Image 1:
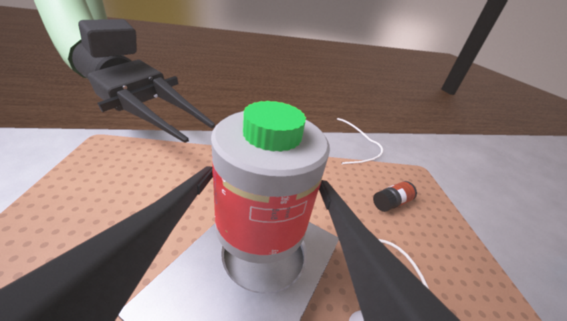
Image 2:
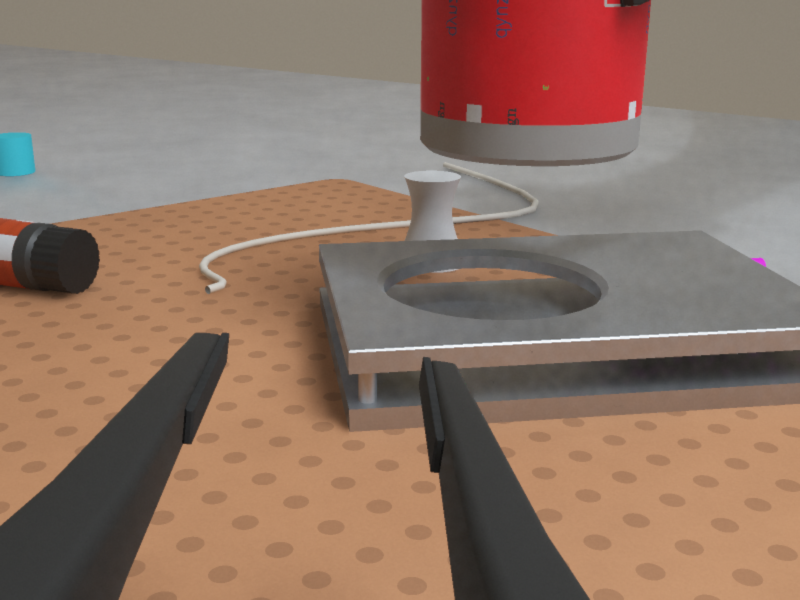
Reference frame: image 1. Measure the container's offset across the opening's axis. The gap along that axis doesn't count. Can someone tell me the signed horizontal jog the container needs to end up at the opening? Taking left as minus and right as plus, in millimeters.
+5.6 mm
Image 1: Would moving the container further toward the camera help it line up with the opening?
No
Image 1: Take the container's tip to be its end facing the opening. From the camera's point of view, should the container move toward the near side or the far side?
Toward the far side.
